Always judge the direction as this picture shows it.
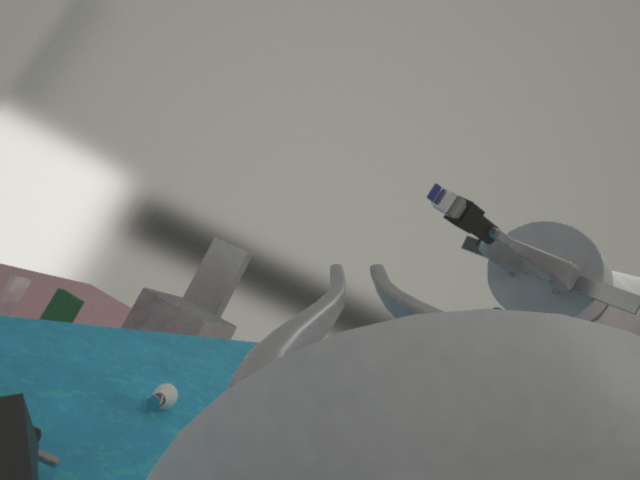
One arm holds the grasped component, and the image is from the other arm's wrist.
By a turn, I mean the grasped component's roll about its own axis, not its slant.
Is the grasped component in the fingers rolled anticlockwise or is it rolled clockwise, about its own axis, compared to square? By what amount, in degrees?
clockwise, 10°
